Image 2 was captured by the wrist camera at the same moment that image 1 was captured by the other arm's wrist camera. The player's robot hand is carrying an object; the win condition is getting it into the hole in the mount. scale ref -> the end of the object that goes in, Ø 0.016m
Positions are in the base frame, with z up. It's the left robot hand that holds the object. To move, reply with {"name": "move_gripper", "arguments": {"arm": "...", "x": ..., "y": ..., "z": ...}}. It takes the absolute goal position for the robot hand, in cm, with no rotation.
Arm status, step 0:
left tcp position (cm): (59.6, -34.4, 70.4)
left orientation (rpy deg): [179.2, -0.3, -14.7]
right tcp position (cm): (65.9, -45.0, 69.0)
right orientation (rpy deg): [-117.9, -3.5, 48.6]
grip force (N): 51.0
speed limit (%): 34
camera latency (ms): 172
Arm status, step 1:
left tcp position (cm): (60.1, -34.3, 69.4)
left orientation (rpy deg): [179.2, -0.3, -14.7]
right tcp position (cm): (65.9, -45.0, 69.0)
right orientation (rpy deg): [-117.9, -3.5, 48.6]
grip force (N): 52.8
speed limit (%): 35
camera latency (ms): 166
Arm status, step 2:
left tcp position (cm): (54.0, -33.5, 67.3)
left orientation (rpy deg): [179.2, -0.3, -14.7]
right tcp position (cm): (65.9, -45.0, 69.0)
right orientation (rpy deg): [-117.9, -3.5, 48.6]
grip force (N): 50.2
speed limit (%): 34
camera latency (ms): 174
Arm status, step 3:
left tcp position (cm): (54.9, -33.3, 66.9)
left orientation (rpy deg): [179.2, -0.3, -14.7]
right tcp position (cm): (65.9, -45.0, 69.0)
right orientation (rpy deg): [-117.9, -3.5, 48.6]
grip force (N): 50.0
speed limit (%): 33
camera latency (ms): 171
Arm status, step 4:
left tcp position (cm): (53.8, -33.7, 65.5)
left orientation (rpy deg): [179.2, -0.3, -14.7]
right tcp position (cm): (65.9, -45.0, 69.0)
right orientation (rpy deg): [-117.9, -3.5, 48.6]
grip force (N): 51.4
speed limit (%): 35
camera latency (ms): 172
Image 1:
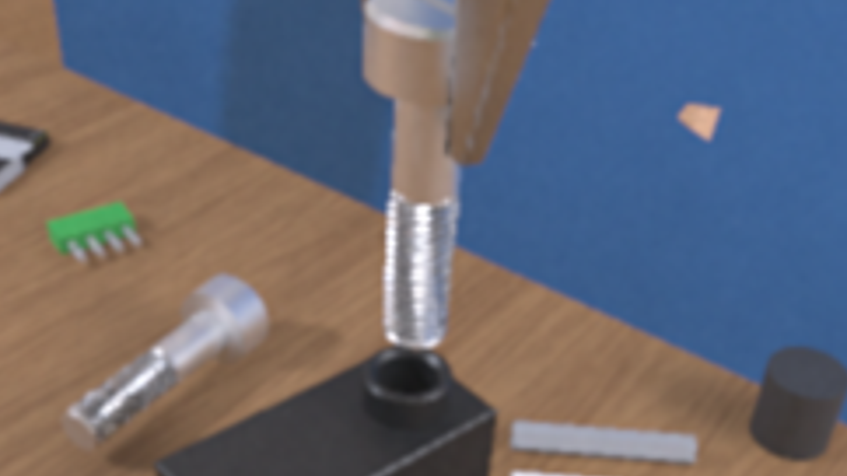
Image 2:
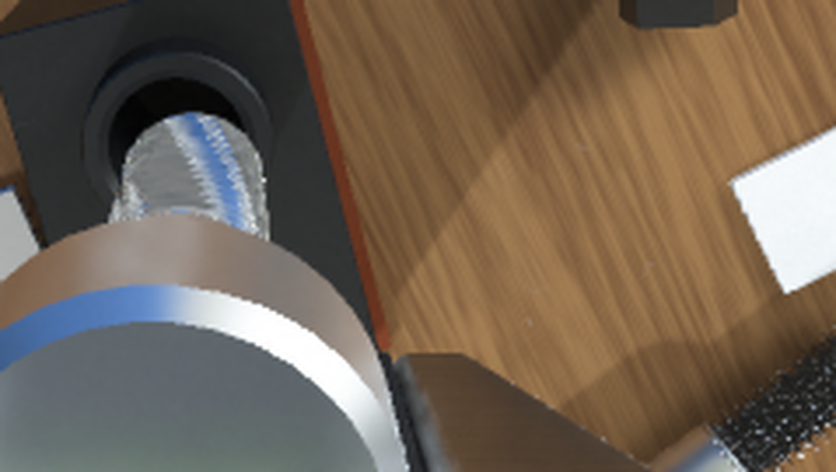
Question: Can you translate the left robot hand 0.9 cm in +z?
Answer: {"name": "move_gripper", "arguments": {"arm": "left", "x": 53.8, "y": -33.7, "z": 66.4}}
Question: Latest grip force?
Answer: 51.4 N
